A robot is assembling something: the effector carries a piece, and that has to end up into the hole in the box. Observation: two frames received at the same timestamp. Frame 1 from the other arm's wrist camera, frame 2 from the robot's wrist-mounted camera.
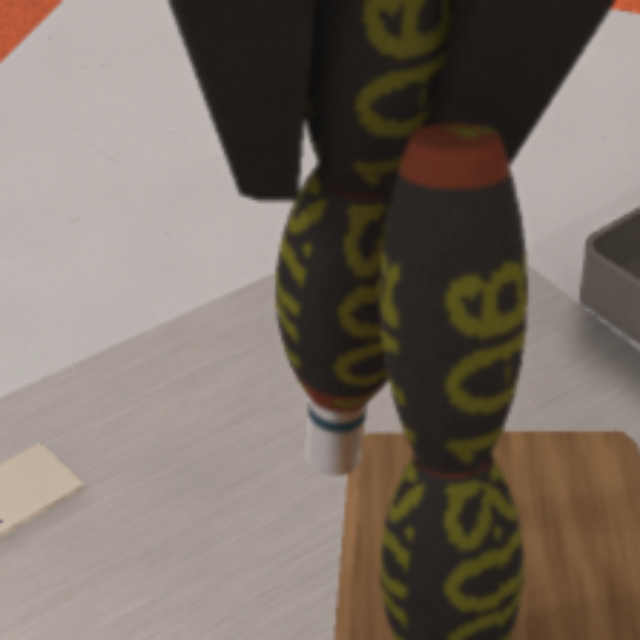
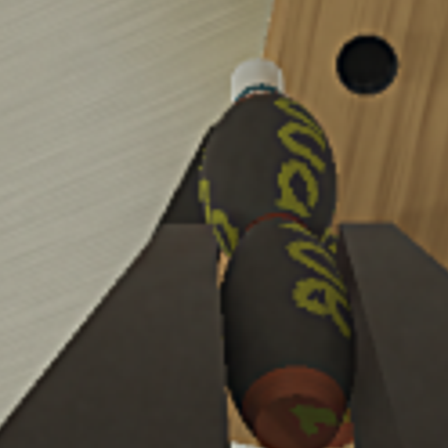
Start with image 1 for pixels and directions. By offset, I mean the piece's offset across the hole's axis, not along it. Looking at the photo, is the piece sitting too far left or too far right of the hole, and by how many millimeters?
Too far left, 10 mm
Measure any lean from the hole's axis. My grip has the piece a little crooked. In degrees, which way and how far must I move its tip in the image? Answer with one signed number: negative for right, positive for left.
-7°
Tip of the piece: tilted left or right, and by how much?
Left by 7°
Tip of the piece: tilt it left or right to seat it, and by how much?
Right by 7°
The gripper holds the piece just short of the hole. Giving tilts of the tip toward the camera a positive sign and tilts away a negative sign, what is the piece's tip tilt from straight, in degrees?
-17°
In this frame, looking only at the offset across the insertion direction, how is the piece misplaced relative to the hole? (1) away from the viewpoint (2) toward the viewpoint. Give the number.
2
